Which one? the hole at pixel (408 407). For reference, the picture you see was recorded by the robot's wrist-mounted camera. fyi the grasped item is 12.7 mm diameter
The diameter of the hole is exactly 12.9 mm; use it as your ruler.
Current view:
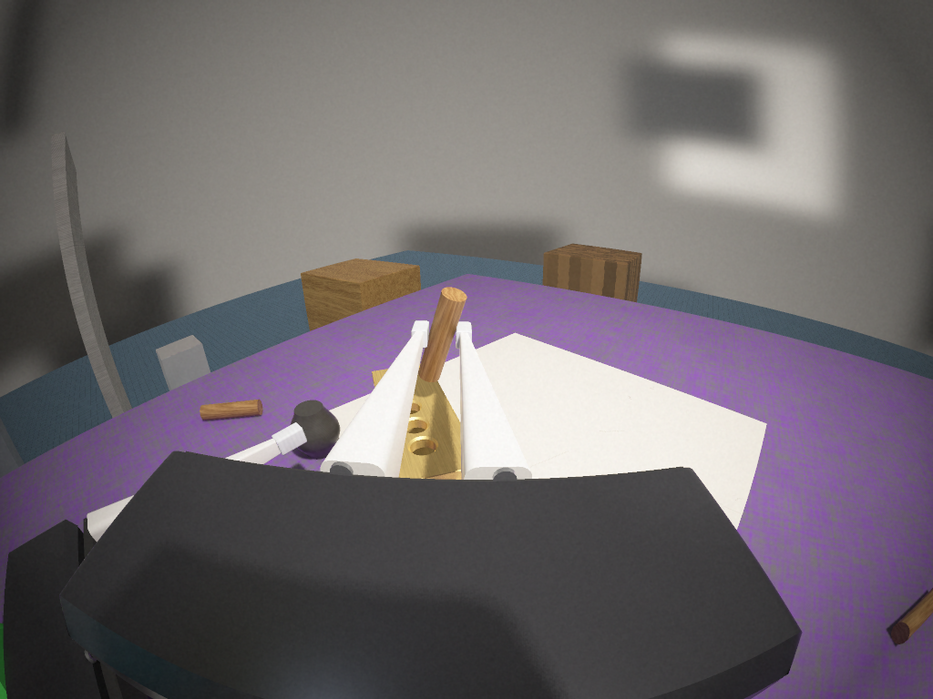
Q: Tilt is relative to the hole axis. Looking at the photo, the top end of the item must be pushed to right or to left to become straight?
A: left

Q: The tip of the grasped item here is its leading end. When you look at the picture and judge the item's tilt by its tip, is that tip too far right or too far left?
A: The tip is too far left.

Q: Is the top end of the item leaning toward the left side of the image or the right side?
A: Right side

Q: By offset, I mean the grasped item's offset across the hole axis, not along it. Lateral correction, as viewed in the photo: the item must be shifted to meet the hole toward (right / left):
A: Left

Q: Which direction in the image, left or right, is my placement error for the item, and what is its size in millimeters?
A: Right, 13.4 mm

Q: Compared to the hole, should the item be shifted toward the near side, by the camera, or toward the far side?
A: Toward the near side, 6.2 mm.

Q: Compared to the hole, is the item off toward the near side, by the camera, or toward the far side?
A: Toward the far side, 6.2 mm.

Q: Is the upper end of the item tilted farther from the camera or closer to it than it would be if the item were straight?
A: closer

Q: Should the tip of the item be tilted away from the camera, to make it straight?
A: No
